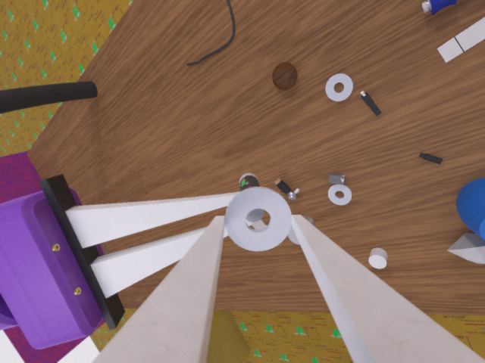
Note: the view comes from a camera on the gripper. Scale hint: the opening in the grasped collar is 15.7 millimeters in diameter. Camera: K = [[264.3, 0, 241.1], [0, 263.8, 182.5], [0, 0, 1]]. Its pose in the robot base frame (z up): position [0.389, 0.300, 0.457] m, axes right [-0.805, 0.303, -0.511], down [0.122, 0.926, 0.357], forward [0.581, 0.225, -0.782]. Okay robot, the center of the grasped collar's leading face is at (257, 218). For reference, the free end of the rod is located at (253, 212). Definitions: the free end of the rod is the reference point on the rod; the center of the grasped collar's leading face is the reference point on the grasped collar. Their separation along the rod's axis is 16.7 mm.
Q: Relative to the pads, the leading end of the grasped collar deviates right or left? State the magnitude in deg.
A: Unclear from this view: somewhere between 29° left and 4° right. A closer look or another angle would help.

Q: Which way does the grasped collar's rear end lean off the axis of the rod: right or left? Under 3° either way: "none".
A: none

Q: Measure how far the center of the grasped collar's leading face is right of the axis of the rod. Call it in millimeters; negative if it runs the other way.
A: 2.3

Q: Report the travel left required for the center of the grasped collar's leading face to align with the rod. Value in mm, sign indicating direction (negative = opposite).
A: 2.3

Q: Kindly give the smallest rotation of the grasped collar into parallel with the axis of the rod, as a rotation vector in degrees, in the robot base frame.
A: [0, 0, 0]

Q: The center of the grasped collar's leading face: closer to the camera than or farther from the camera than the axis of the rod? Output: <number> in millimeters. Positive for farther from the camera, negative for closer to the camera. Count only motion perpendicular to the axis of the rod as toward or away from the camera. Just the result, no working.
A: -1.8

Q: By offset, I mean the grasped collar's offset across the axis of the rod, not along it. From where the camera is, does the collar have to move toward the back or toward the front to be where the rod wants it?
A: back
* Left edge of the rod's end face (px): (242, 213)
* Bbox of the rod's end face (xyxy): [242, 202, 263, 222]
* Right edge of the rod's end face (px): (263, 210)
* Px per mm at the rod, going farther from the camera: 1.4
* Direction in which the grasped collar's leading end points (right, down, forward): [-0.01, -0.23, 0.97]
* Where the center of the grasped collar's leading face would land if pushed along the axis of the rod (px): (256, 209)
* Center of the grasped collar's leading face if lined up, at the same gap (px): (254, 221)
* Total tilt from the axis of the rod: 0°
